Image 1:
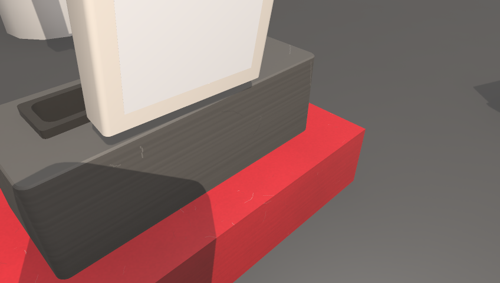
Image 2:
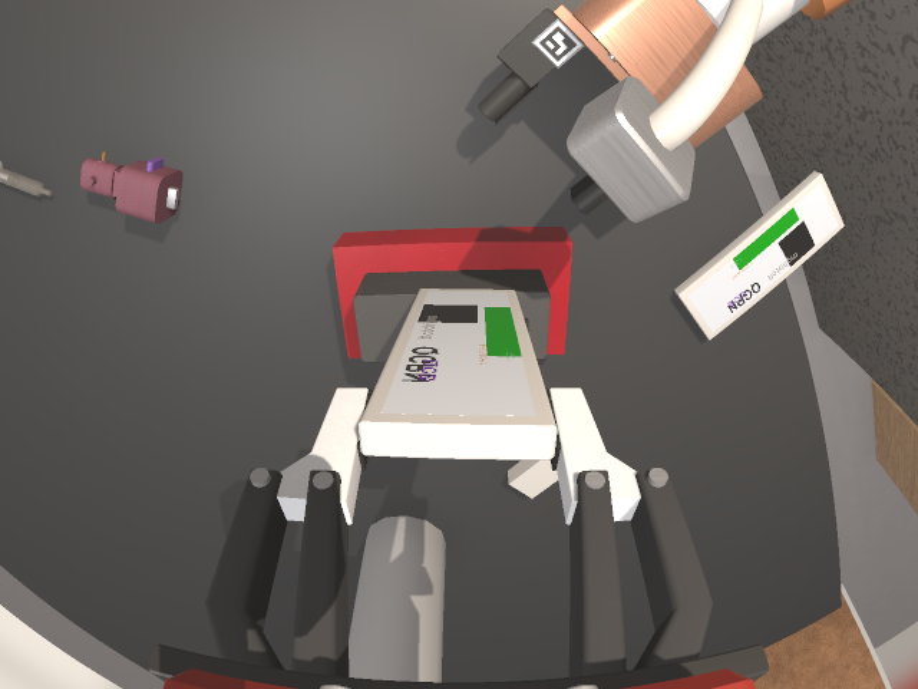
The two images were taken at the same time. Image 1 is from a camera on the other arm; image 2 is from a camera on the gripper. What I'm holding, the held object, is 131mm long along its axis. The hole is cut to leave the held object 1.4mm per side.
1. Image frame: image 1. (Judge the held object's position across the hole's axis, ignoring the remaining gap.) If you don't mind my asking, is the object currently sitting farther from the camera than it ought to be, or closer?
closer
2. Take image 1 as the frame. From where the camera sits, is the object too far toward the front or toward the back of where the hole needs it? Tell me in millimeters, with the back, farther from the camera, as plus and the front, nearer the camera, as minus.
-17.7 mm
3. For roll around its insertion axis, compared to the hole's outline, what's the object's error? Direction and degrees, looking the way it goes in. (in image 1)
Clockwise 2°
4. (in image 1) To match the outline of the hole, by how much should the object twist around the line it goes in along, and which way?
Anticlockwise, 2°.
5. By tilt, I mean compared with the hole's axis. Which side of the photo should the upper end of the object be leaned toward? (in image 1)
The left.
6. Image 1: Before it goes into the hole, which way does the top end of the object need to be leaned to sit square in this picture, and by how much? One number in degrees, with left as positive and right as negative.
6°
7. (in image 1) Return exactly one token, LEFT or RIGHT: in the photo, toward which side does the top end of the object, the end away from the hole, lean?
RIGHT
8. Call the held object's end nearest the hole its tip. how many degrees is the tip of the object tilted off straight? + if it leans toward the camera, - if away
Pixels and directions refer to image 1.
-8°
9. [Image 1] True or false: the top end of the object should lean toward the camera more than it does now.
False
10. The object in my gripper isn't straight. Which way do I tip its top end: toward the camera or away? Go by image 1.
Away from the camera.
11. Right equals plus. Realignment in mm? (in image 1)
-14.3 mm
